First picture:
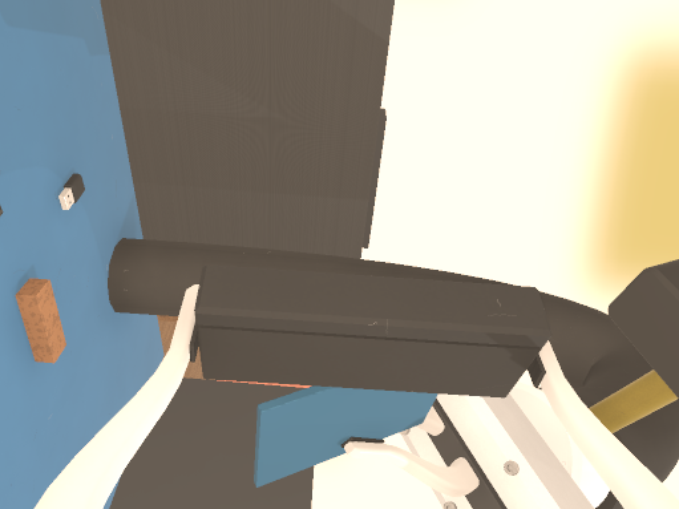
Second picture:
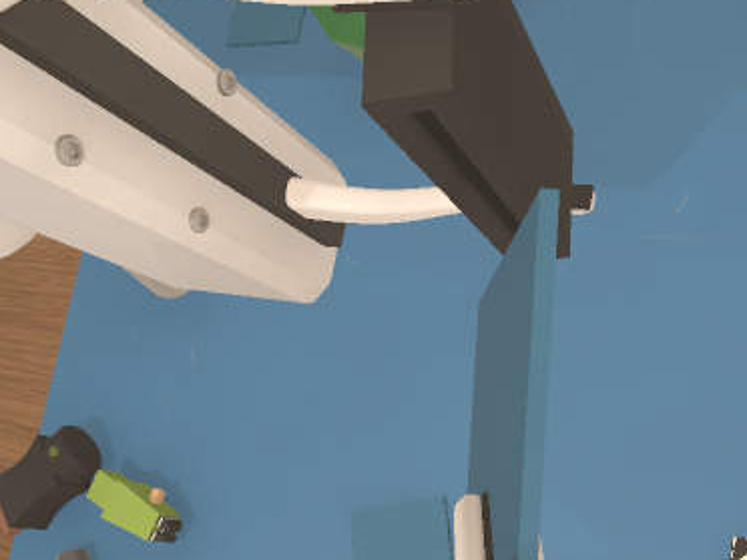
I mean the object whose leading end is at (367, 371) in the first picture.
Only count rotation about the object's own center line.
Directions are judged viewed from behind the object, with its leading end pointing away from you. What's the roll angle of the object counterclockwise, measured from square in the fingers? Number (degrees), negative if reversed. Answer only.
0
